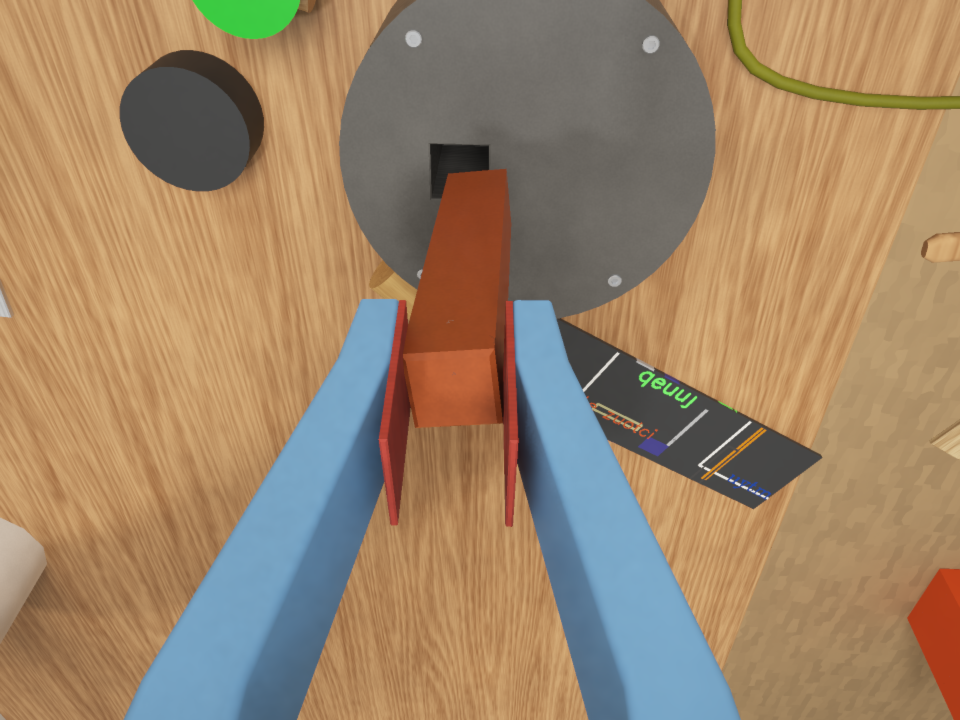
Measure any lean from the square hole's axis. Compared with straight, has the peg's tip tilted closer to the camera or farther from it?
Farther from the camera.
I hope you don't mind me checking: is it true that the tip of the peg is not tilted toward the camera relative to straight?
Yes
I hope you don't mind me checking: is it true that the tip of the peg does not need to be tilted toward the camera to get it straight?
No
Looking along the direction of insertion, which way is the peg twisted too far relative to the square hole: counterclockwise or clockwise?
counterclockwise
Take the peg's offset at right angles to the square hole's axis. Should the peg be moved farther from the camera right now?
Yes
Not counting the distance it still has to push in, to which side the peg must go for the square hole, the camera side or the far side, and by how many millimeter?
To the far side, 4.1 mm.
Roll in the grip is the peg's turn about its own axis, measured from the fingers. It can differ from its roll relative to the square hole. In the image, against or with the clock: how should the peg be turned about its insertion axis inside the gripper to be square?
with the clock
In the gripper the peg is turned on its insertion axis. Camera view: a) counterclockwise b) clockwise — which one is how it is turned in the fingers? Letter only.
a
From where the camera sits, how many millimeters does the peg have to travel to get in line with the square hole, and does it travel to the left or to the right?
7.6 mm, to the left
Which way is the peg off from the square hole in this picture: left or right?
right
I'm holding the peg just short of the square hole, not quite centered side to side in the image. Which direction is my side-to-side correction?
Leftward.
